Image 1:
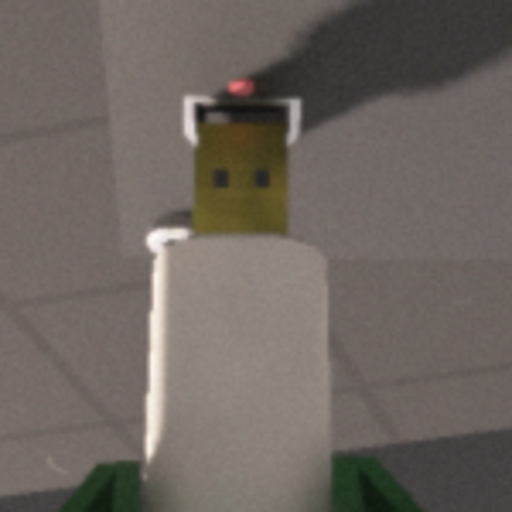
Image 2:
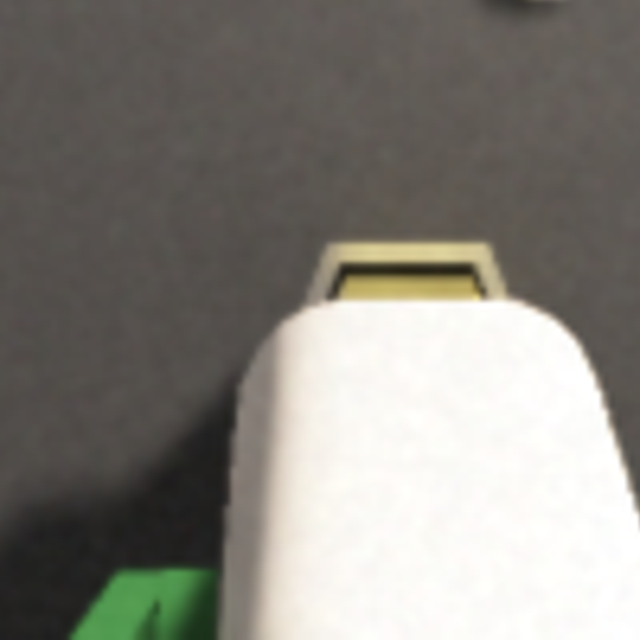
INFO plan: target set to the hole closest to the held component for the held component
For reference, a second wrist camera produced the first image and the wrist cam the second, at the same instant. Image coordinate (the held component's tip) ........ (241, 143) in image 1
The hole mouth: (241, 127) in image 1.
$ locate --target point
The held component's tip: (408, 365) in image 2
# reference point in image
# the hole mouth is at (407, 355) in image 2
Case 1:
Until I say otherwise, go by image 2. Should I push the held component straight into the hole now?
Yes. It's lined up and straight, so guide it straight in.
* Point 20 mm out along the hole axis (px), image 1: (239, 333)
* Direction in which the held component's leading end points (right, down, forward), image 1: [0.00, -0.76, 0.65]
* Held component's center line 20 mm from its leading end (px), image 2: (424, 509)
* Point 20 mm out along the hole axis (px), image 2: (424, 495)
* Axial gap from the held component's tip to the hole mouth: 1.7 mm
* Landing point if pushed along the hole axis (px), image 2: (407, 354)
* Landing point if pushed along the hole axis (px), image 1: (242, 127)
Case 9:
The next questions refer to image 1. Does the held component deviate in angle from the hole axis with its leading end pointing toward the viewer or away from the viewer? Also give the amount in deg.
0 deg
